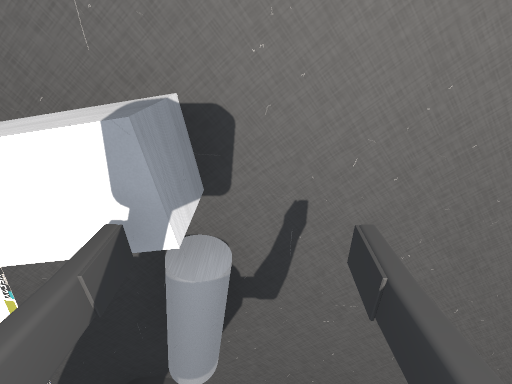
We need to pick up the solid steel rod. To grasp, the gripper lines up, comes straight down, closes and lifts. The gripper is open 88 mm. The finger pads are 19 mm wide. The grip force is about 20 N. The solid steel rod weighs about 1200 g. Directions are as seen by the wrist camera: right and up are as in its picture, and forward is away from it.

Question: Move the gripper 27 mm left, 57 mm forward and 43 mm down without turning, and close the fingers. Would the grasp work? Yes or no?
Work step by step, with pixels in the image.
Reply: Open fingertips: (131, 294) and (272, 295)
Their height above the table: 34 mm
Way in: clear.
The fingers overlap it by 7 mm from their tips.
They meet a corner or a slope.
That's too steep for friction to hold.
Answer: No

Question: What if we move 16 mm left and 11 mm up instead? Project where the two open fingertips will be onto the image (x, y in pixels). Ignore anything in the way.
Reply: (90, 214) and (310, 214)

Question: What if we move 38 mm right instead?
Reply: (224, 243) and (448, 244)
